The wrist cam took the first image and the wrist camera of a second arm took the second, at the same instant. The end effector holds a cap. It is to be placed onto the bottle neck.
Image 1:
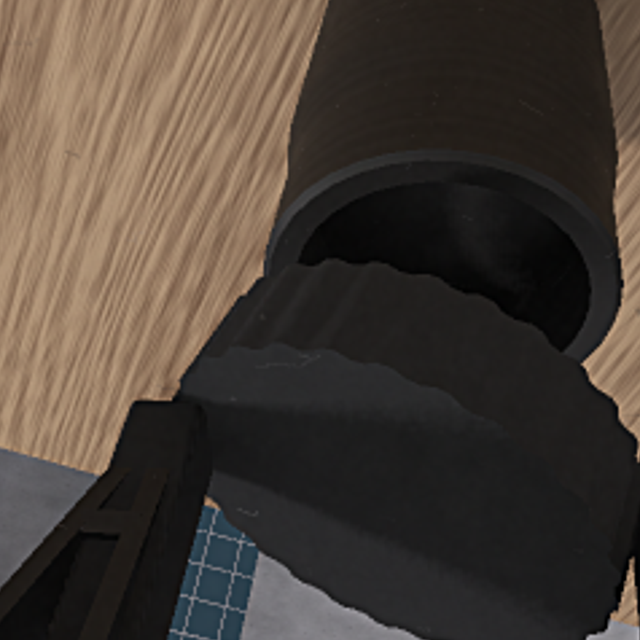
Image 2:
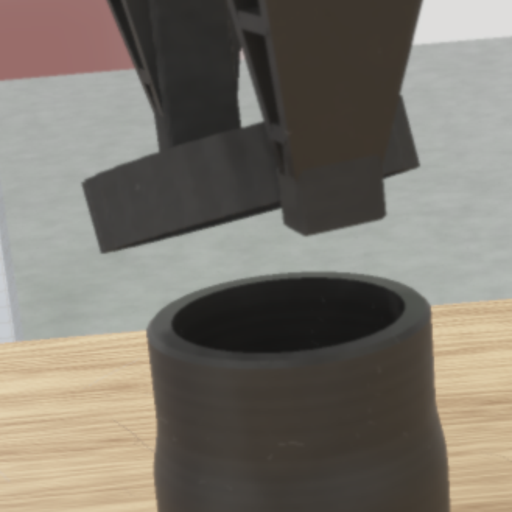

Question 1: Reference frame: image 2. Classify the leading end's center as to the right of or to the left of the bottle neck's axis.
left
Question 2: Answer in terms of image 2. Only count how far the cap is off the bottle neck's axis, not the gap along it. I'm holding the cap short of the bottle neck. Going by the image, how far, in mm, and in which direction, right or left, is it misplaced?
3 mm, left
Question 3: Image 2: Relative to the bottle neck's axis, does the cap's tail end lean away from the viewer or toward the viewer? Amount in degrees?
away, 16°
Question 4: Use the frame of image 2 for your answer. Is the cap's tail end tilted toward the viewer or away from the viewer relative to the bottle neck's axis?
away
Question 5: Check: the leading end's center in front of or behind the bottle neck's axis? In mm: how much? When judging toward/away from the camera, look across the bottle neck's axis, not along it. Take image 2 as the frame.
0 mm
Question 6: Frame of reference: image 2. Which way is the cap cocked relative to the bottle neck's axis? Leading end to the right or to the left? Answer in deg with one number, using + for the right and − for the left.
+10
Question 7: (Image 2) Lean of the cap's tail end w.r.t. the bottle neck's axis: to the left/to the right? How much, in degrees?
left, 10°
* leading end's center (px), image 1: (424, 425)
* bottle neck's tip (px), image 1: (442, 295)
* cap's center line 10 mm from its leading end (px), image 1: (387, 504)
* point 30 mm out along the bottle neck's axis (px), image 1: (425, 520)
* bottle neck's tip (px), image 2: (287, 312)
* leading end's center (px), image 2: (260, 210)
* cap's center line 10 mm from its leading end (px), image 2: (243, 147)
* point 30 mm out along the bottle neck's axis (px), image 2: (272, 124)
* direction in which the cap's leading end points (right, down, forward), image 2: [0.26, 0.96, 0.09]
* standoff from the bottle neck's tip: 17 mm
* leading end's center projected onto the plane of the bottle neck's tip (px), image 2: (269, 314)
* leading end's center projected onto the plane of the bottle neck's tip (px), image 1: (434, 310)
